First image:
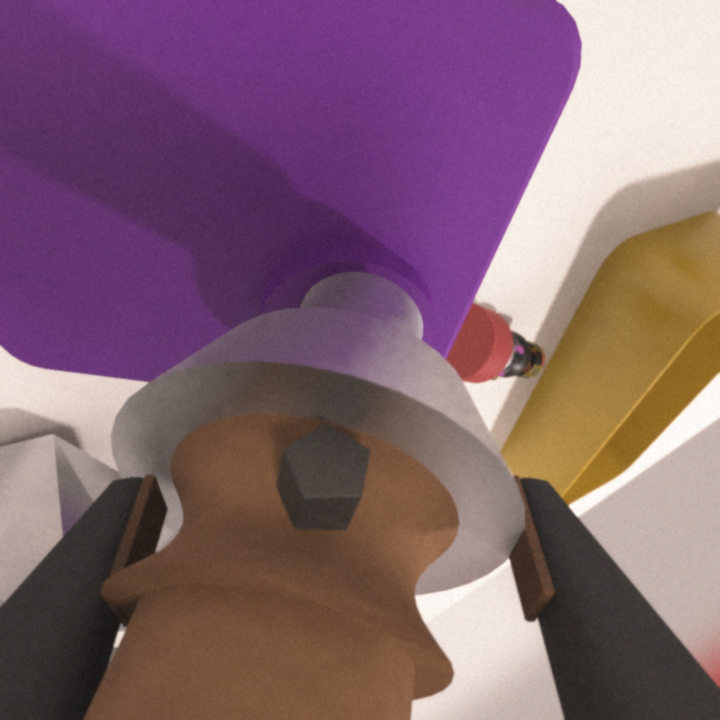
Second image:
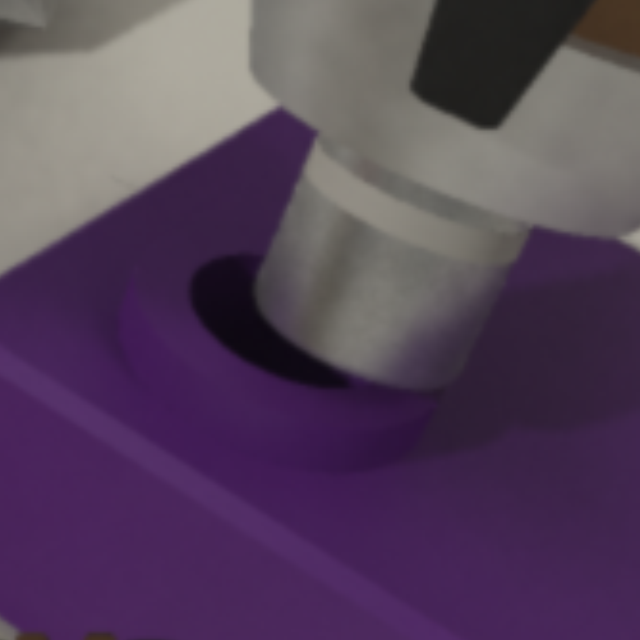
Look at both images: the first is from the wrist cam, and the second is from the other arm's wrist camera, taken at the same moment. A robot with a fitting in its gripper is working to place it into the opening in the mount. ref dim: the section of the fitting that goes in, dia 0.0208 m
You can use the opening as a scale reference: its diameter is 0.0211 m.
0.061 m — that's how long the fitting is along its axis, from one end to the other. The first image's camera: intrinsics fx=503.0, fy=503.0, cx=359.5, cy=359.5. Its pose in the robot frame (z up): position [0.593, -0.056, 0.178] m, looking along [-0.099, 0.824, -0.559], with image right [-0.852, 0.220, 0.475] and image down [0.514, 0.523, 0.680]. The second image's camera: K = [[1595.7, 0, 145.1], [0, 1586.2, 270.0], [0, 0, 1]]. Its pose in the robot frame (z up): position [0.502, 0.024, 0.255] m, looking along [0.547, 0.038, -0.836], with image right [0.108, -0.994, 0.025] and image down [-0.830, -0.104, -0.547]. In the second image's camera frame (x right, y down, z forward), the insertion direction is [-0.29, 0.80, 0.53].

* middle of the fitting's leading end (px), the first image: [361, 321]
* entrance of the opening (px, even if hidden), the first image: [347, 337]
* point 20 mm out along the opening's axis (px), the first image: [348, 424]
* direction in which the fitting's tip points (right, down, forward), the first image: [0.17, -0.68, 0.71]
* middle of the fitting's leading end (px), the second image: [353, 333]
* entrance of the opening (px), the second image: [292, 318]
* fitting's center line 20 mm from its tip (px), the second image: [440, 143]
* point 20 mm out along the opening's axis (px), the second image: [367, 145]
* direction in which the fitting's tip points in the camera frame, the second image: [-0.34, 0.87, 0.35]
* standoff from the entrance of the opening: 2.7 mm
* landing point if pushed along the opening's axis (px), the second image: [343, 355]
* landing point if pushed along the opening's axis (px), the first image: [361, 311]
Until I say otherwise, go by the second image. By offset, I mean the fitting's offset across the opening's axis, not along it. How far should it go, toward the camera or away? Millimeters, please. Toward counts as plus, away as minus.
-2.4 mm
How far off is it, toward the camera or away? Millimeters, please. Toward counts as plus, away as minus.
+2.4 mm
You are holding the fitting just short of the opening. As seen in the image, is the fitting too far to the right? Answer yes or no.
Yes
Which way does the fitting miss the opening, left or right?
right
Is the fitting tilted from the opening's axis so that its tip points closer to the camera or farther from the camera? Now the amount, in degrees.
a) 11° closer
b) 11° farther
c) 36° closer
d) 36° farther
a
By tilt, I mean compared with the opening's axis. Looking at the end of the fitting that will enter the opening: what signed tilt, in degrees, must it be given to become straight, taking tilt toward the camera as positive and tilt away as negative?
-11°
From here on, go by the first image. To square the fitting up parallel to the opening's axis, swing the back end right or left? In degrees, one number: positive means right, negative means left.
11
